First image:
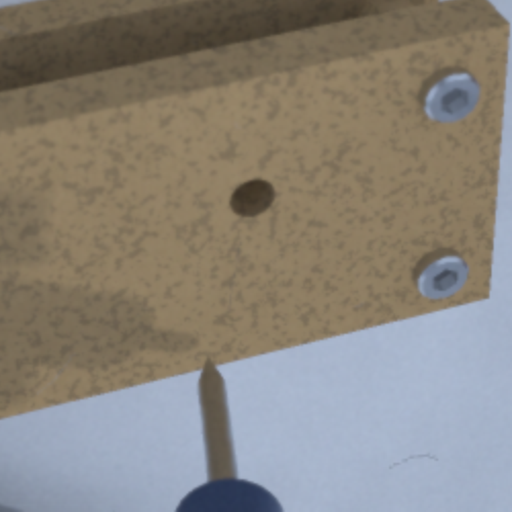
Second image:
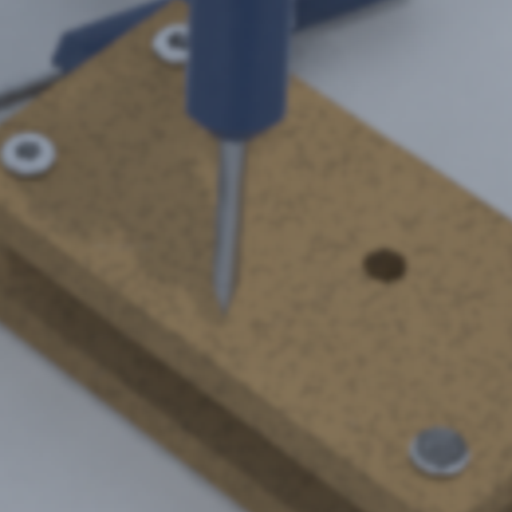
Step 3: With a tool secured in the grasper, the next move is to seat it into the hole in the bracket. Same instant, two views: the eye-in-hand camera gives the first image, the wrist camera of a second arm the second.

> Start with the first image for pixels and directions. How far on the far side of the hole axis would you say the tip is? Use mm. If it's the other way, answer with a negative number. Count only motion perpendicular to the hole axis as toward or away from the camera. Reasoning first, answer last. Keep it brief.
The first image: tip at (208, 359), hole at (252, 198)
The second image: tip at (224, 316), hole at (385, 265)
Let g be the gap along the axis, d the offset away from the first image's camera, and s the offset to the right in the first image
s ≈ -9.1 mm
In the first image it looks 10.7 mm out along the axis: 0.7 g + 0.71 d + 0.04 s = 10.7
In the second image it looks -6.1 mm out along the axis: 0.67 g - 0.7 d - 0.26 s = -6.1
Solving: g = 1.8 mm, d = 13.8 mm
So: 13.8
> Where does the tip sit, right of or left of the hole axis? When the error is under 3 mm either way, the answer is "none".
Left
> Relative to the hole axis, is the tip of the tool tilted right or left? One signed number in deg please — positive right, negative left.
8
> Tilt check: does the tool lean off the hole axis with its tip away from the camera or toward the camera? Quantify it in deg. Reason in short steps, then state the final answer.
Tip at (208, 359)
10 mm back along its center line: (217, 434)
If it were straight, that would be at (243, 453)
The difference has a component of 22.2 px toward the camera
At about 7.98 px/mm, that's 22.2 / 7.98 = 2.8 mm
Its back end leans asin(2.8 / 10) = 16° that way, so its tip points away from the camera
So: 16° away
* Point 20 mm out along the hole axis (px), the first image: (343, 383)
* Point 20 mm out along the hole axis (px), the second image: (405, 105)
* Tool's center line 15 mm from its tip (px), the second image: (232, 163)
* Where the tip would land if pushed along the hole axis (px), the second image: (223, 329)
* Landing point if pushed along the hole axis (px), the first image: (202, 343)
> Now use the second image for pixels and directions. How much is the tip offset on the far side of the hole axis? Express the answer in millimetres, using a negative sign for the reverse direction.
-9.2
